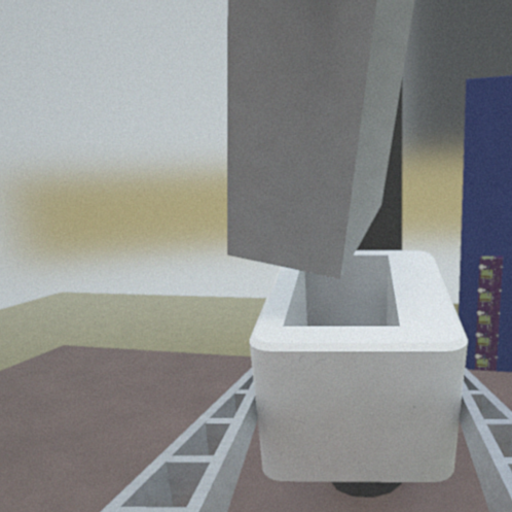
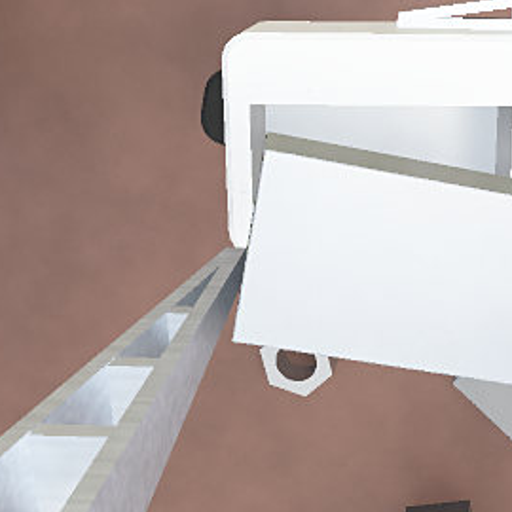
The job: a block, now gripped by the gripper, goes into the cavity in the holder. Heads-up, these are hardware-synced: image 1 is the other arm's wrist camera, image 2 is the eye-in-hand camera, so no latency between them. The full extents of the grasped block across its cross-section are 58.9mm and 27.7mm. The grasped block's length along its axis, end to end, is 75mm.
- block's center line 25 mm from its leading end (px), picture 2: (405, 235)
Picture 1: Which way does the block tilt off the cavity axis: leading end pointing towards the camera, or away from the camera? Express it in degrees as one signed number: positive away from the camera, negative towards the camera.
7
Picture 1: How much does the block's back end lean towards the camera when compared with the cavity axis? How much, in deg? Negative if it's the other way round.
7
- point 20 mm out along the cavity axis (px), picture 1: (343, 216)
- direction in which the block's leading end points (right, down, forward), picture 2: [-0.13, -0.17, 0.98]
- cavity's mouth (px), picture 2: (381, 168)
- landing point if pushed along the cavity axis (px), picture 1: (317, 287)
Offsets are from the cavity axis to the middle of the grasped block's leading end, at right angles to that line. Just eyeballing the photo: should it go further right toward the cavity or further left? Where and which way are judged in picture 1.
It should go further right.
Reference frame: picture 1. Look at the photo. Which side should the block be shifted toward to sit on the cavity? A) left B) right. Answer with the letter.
B
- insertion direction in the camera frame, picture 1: [0.01, 0.88, 0.47]
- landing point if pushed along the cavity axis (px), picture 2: (389, 200)
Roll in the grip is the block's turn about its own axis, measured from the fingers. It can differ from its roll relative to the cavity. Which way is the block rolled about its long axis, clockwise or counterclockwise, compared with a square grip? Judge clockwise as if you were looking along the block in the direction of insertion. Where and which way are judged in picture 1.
clockwise
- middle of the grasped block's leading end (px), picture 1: (315, 226)
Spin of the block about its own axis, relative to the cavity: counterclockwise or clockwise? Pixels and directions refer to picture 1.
clockwise
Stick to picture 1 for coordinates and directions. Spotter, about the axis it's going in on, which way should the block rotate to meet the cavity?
Counterclockwise
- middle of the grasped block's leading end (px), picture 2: (390, 219)
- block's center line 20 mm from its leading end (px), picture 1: (322, 152)
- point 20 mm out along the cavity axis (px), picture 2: (382, 187)
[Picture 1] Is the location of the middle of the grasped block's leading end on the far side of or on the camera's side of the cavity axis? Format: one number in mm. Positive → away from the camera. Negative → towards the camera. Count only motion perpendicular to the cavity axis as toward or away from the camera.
-1
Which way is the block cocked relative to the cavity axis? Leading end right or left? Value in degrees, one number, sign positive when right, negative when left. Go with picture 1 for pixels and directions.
-8
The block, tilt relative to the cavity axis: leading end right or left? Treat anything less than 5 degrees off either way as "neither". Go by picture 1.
left
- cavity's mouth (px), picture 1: (344, 284)
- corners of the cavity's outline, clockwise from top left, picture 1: (304, 255), (388, 254), (400, 326), (282, 326)
